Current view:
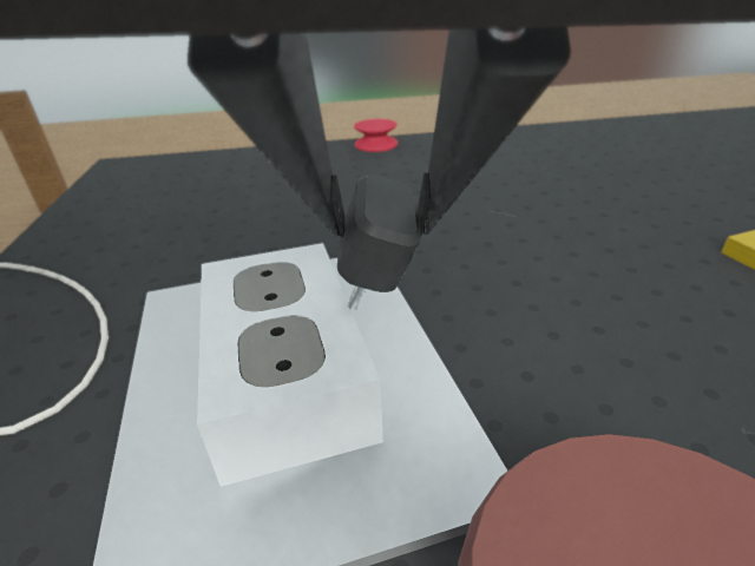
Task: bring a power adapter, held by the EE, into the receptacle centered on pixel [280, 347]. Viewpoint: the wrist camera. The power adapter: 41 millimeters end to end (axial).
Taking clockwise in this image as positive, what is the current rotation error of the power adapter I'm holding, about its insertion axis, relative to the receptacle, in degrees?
+16°

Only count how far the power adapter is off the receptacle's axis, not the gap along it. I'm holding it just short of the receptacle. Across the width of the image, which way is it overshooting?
To the right.

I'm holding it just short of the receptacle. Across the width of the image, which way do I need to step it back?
To the left.

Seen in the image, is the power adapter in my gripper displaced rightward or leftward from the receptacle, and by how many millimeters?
Rightward, 29.4 mm

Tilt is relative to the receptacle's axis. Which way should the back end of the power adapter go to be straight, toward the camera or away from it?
Away from the camera, by 11°.

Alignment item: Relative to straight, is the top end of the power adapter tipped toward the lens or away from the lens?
The top end is tipped 11° toward the lens.

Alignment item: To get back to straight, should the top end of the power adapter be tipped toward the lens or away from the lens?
The top end should be tipped 11° away from the lens.

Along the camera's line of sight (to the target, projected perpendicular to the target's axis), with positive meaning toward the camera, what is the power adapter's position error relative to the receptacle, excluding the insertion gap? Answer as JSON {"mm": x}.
{"mm": -16.7}

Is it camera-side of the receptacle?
No.

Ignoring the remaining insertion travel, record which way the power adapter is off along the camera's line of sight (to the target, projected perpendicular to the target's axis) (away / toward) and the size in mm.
Away, 16.7 mm

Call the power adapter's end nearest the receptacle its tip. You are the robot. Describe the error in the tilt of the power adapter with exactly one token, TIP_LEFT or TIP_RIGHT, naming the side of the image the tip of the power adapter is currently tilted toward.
TIP_LEFT
